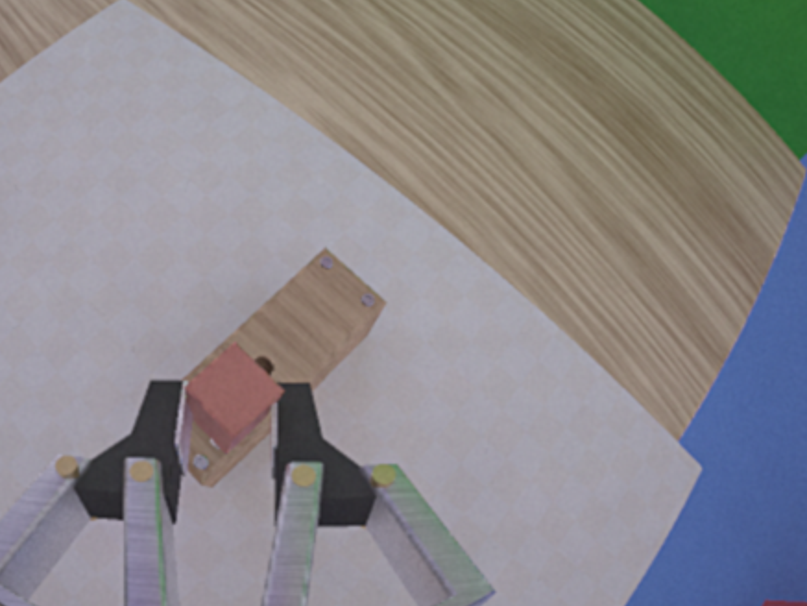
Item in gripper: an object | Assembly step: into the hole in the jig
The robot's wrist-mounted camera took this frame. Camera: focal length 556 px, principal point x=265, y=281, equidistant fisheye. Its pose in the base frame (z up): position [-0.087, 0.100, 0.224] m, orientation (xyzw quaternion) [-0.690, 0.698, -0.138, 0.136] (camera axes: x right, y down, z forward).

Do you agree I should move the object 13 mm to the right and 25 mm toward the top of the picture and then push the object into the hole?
No. Swing the object's upper end 6° to the left, pivoting on its bottom. Then make that move, and guide it straight in.
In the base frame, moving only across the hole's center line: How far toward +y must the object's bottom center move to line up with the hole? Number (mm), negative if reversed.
-13
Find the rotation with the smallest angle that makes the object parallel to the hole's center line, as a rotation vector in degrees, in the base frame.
[-6, -1, 0]
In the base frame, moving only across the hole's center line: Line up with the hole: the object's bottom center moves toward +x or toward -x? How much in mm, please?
+x, 25 mm
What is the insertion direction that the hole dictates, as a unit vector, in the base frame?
[0.00, 0.00, -1.00]
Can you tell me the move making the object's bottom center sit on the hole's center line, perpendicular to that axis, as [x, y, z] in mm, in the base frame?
[25.0, -13.1, 0.0]
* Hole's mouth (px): x=261, y=367
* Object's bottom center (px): x=221, y=437
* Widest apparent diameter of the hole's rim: 23 px
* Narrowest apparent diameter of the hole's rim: 22 px
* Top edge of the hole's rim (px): x=261, y=356
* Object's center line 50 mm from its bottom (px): x=228, y=411
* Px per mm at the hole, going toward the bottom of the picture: 2.8
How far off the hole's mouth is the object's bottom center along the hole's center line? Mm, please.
Hard to tell when looking along the axis: about 0 to 10 mm. A look from the side would help.
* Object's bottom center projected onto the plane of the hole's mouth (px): x=223, y=439
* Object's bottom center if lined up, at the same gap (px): x=261, y=362
